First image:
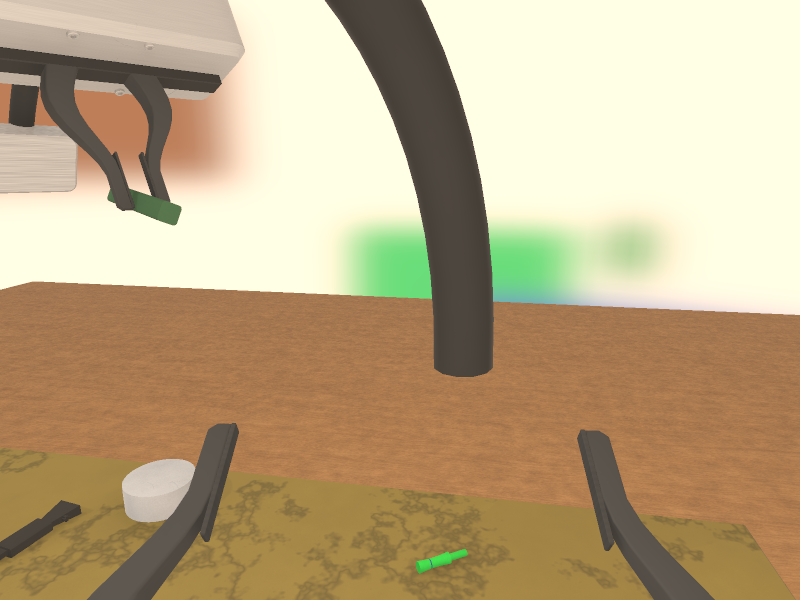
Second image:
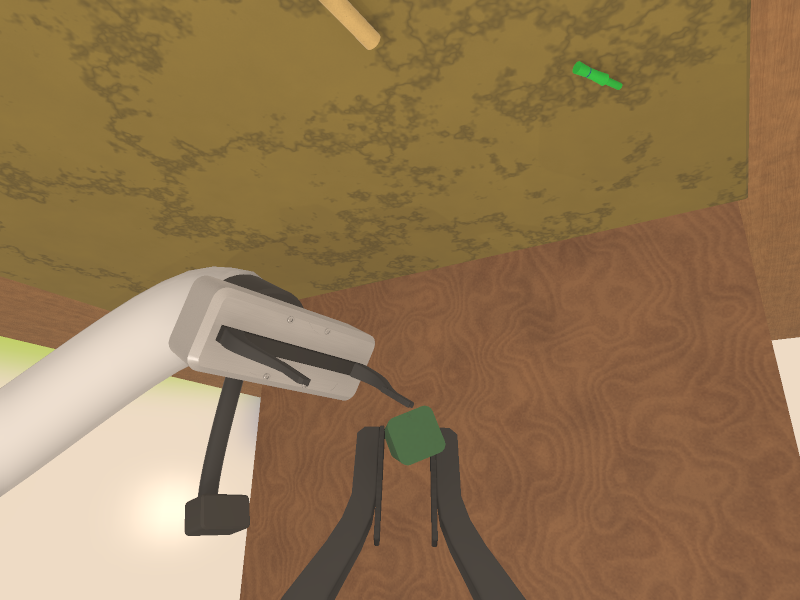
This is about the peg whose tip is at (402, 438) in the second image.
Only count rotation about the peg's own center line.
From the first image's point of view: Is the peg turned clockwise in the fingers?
Yes

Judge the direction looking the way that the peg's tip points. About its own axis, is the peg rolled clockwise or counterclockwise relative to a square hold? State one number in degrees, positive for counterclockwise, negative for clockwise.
23
